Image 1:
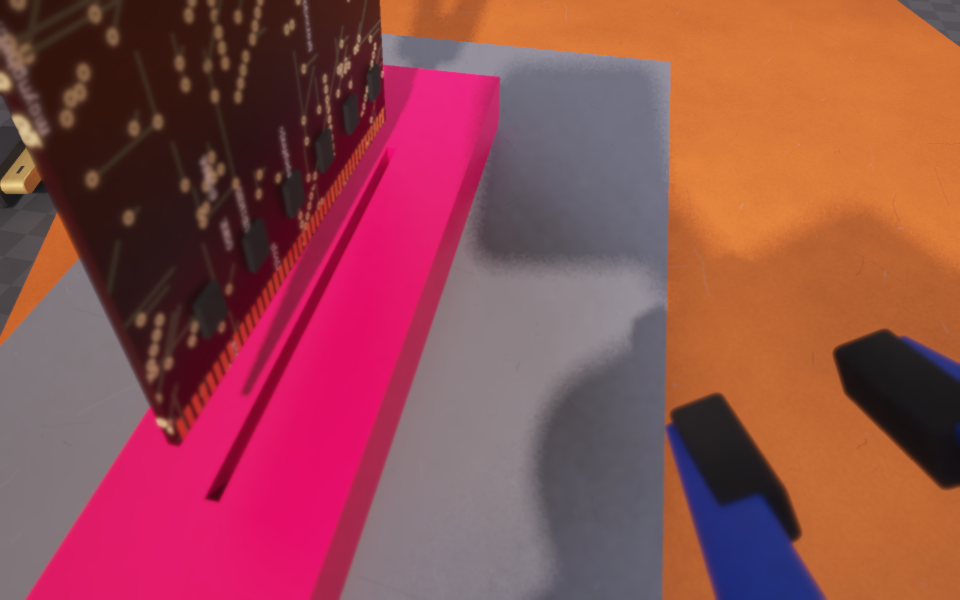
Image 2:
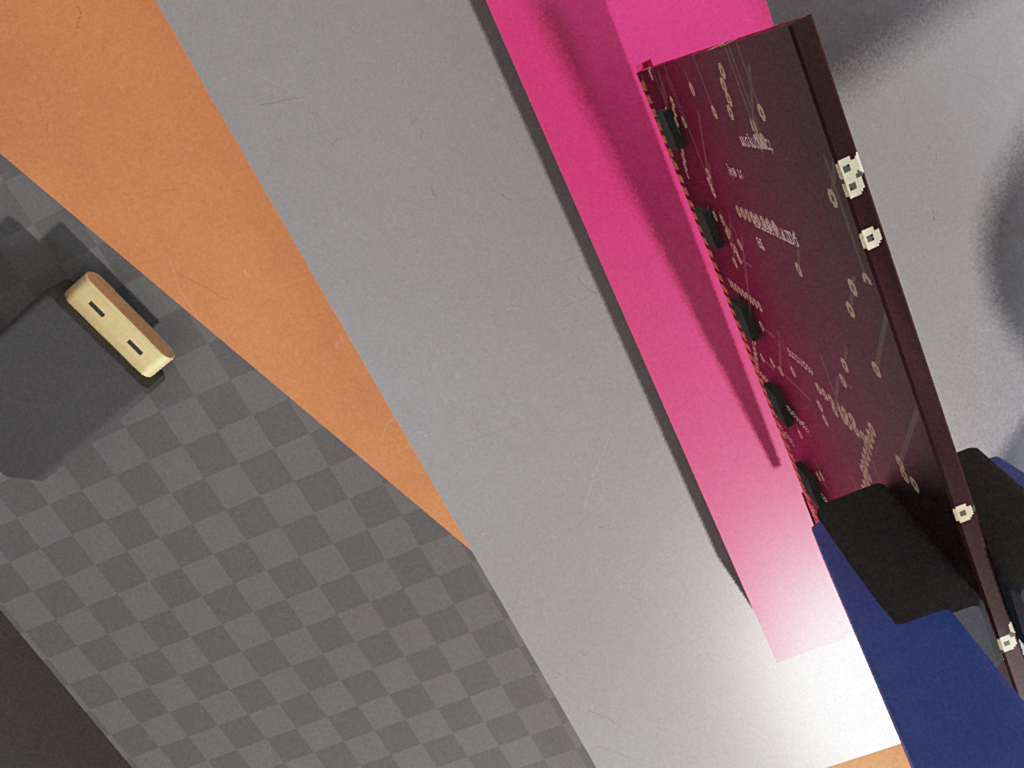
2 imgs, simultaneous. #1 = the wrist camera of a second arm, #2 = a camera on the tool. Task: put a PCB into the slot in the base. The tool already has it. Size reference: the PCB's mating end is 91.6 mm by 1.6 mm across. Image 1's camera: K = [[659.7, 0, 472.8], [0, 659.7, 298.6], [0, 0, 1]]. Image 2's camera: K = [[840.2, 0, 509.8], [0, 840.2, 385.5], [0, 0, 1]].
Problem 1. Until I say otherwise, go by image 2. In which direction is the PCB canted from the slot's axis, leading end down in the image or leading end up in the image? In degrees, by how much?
4 degrees down
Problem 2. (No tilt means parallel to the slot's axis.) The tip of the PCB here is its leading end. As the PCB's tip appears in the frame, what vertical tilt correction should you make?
Tip tilted up
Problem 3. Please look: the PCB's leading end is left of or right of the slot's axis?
left
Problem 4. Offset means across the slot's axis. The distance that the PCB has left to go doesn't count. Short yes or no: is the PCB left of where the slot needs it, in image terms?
Yes
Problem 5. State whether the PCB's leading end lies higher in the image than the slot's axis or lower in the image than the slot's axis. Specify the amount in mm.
0.4 mm lower
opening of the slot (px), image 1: [323, 281]
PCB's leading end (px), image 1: [306, 239]
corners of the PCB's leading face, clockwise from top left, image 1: [376, 124], [382, 125], [188, 433], [177, 431]
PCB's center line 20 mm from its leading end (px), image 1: [290, 142]
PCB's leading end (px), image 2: [752, 350]
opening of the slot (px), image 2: [744, 327]
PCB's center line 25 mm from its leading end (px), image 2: [804, 403]
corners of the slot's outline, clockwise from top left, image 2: [639, 75], [654, 68], [829, 529], [817, 534]
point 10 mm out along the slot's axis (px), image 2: [760, 347]
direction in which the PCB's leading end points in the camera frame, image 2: [0.00, -0.31, 0.95]
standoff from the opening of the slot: 10.6 mm
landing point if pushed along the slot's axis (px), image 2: [735, 329]
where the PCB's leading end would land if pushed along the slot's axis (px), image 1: [316, 279]
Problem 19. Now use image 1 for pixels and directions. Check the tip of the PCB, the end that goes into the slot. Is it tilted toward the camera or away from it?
Toward the camera
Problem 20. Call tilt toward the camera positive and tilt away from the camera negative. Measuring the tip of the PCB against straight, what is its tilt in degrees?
+2°
